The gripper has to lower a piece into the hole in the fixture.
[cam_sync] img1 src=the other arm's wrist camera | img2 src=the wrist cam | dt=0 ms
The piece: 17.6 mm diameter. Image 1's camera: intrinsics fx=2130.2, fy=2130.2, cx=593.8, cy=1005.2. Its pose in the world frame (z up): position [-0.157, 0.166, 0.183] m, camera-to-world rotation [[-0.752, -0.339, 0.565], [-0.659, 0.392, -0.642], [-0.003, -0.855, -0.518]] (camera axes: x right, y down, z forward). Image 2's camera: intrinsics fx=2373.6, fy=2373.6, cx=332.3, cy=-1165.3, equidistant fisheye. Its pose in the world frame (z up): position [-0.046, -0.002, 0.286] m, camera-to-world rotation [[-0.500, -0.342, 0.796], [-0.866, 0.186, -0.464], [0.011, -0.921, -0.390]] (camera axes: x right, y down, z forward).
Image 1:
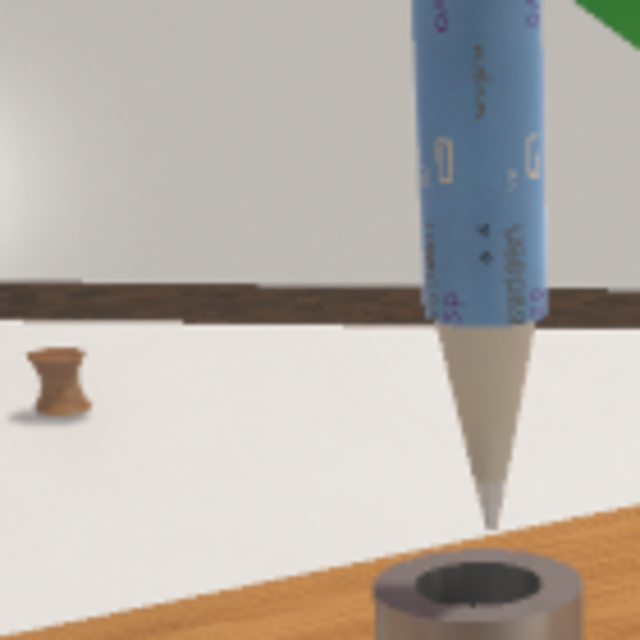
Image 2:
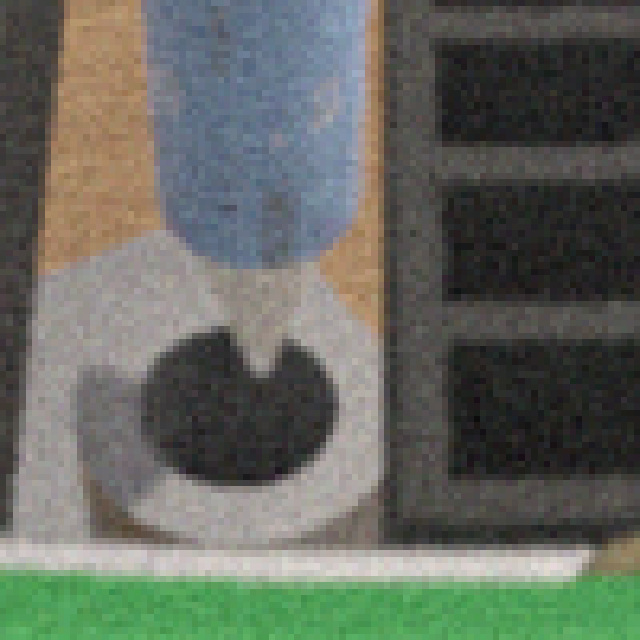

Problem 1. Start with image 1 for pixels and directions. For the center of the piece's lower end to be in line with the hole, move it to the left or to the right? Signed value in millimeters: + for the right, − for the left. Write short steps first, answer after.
Leading end at (491, 529), hole at (478, 583)
Gap along the axis ≈ 8.3 mm
Pushed straight in, it lands at (493, 581)
Its miss has a component of 15.2 px to the right
Scale that way ≈ 6.53 px/mm
Offset = 15.2 / 6.53 = 2.3 mm
So: -2.3

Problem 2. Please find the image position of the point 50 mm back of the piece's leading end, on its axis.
(481, 180)

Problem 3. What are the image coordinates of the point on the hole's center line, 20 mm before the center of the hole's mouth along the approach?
(473, 454)

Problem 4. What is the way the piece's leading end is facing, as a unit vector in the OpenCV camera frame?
[0.00, 0.86, 0.52]

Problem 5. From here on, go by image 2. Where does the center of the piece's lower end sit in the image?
(261, 366)

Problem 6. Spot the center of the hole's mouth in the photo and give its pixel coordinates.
(237, 406)

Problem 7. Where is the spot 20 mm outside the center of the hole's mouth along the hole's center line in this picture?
(233, 306)

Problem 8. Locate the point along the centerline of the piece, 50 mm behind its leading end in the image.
(255, 67)

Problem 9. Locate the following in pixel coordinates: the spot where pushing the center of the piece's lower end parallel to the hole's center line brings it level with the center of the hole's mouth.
(262, 406)
